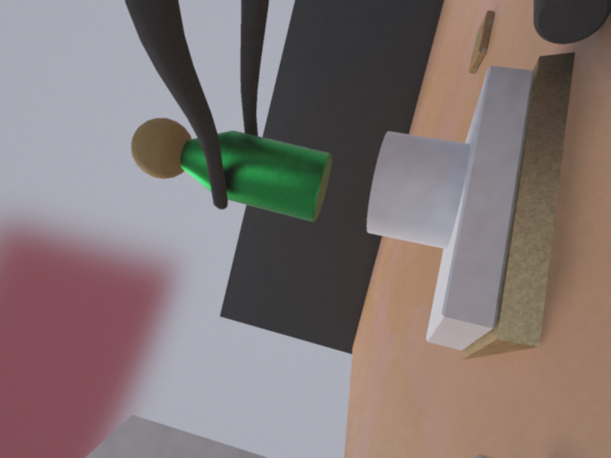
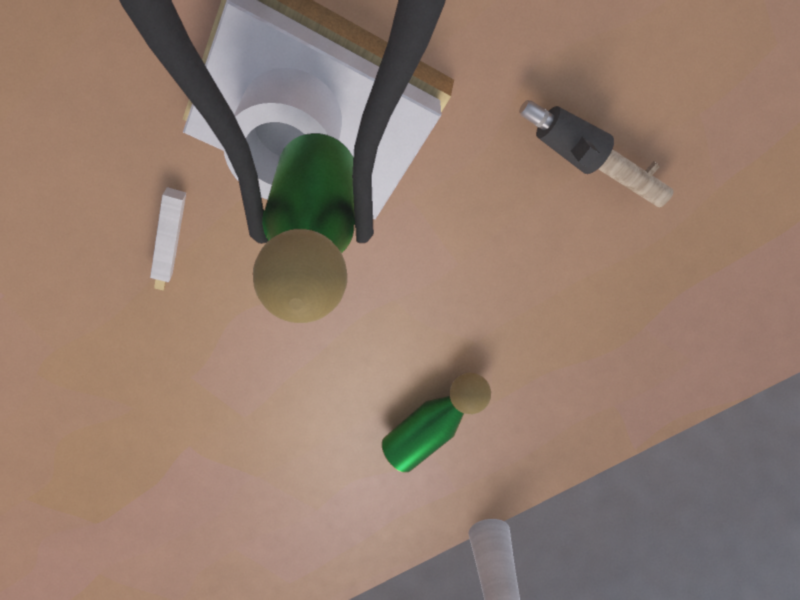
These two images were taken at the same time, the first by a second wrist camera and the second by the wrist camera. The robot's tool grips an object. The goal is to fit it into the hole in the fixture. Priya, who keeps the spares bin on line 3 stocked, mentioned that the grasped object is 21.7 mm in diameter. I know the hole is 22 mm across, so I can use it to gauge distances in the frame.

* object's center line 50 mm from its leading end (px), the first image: [173, 151]
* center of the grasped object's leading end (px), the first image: [323, 188]
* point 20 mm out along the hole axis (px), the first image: [320, 172]
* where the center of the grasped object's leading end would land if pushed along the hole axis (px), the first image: [370, 197]
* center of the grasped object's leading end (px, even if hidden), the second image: [317, 169]
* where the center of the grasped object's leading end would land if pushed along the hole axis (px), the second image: [323, 143]
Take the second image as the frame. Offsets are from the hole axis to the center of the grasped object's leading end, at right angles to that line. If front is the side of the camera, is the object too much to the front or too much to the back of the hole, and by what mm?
Too much to the front, 8.4 mm.
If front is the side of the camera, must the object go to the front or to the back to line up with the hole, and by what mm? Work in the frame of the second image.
To the back, 8.4 mm.
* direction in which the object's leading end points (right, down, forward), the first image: [0.96, 0.25, -0.12]
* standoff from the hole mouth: 15.0 mm
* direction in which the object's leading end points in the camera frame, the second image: [-0.04, -0.59, 0.81]
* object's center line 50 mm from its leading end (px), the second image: [302, 267]
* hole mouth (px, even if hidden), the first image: [378, 182]
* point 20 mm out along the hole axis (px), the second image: [268, 191]
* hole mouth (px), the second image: [279, 155]
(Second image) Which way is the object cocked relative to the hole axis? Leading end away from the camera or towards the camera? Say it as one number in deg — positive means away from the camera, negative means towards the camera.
+7
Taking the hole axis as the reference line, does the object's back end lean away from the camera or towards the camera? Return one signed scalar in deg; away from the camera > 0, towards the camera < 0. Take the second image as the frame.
-7
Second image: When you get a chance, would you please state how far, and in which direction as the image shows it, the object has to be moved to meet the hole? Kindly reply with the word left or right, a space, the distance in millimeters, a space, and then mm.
left 11.4 mm
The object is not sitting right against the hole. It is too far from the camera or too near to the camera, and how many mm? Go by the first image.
Too near to the camera, by 13.3 mm.
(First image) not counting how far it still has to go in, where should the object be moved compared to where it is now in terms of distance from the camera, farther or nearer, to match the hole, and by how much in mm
farther, 13.3 mm
